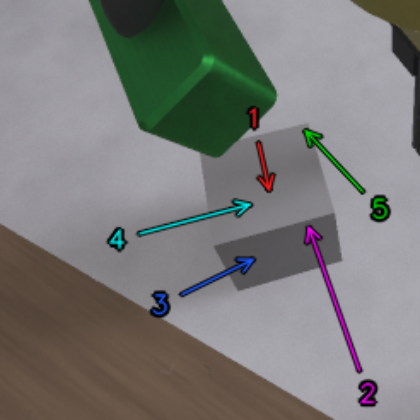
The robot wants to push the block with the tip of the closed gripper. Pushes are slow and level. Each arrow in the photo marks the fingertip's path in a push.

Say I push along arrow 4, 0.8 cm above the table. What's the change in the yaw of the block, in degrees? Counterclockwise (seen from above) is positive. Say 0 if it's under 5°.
-20
